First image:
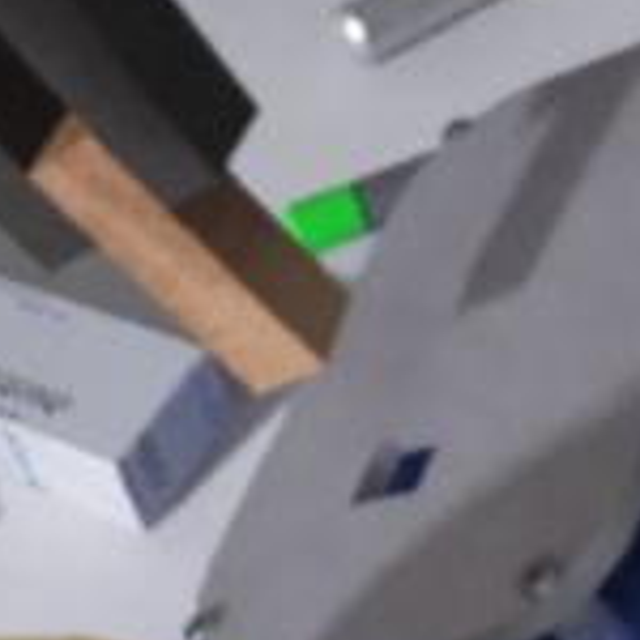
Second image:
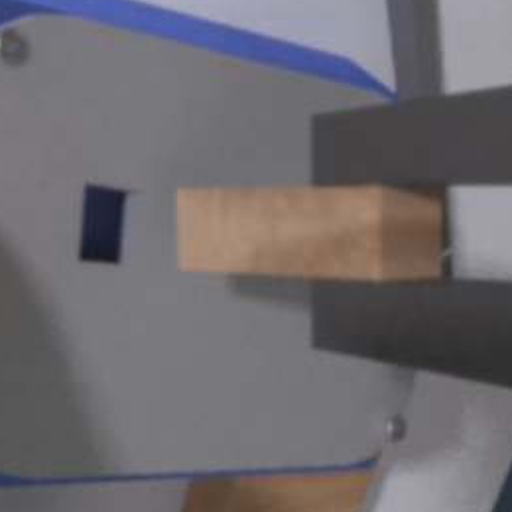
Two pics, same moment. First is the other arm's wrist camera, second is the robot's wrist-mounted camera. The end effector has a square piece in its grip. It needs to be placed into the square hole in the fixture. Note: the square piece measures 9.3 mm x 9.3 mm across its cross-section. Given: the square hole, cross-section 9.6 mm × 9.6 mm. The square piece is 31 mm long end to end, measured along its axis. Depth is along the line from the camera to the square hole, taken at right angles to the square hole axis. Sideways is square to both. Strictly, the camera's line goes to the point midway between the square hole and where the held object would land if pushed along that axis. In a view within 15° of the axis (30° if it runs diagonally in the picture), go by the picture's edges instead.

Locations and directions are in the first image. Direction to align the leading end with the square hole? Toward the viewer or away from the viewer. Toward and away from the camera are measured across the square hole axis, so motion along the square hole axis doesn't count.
toward
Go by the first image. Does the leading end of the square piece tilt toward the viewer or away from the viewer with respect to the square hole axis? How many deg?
away, 1°
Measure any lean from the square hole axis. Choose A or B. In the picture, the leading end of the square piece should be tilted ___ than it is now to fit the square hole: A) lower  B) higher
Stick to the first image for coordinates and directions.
A
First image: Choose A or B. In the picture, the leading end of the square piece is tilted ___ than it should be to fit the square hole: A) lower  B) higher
B
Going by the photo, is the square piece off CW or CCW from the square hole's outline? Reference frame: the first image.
It's off 6° CCW.
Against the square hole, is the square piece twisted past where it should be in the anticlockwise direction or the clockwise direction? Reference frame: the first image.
anticlockwise
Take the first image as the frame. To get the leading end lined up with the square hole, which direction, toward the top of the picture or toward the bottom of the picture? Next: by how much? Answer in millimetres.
down, 1 mm
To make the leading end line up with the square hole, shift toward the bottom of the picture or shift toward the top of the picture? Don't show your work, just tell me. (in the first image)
down
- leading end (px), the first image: [304, 345]
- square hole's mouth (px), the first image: [399, 461]
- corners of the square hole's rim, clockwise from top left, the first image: [382, 432], [450, 415], [417, 491], [348, 506]
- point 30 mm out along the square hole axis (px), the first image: [197, 253]
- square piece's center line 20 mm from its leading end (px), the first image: [161, 204]
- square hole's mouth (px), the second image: [111, 225]
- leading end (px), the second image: [207, 228]
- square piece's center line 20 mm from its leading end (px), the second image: [332, 230]
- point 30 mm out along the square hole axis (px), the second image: [288, 230]
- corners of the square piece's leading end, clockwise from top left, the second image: [177, 188], [236, 189], [236, 266], [177, 269]
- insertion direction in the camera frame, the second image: [-0.68, -0.02, 0.73]
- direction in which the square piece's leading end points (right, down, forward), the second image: [-0.65, -0.02, 0.76]
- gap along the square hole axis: 16 mm
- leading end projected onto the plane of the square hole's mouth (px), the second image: [122, 226]
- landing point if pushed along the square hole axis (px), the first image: [404, 447]
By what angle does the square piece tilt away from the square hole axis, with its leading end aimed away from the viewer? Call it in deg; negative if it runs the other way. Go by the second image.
2
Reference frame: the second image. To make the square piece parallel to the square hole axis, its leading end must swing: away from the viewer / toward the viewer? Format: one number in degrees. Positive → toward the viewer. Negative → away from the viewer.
2
